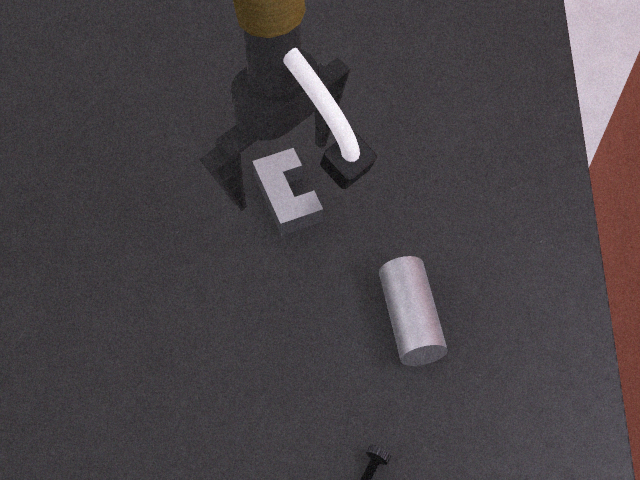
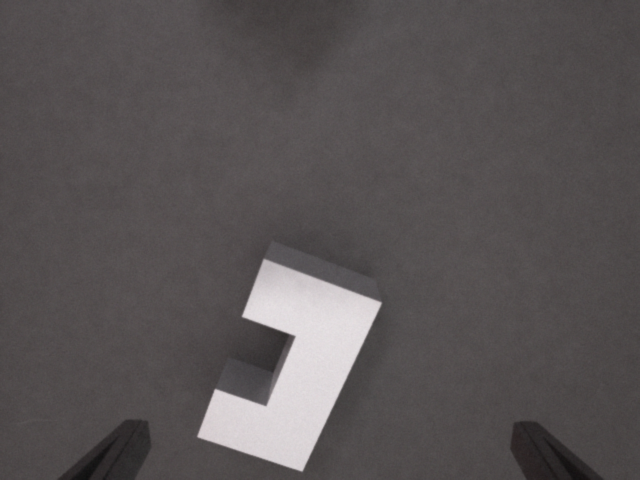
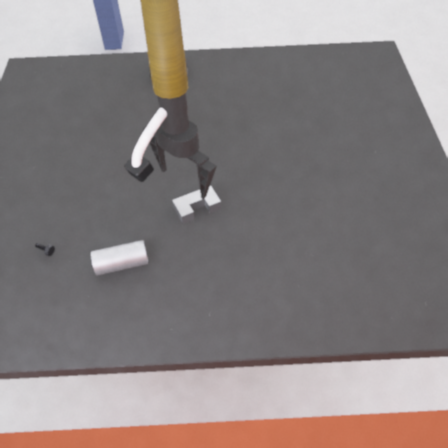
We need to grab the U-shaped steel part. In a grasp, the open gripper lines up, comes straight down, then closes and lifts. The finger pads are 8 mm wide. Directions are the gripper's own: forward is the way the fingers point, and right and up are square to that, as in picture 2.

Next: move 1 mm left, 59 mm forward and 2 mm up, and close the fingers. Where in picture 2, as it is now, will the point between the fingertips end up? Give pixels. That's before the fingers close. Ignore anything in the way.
(325, 320)

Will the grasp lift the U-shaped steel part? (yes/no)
yes

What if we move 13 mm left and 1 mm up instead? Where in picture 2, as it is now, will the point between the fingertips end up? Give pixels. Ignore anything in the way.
(275, 430)

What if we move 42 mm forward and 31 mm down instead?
(328, 422)

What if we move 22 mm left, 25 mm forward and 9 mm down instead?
(257, 402)
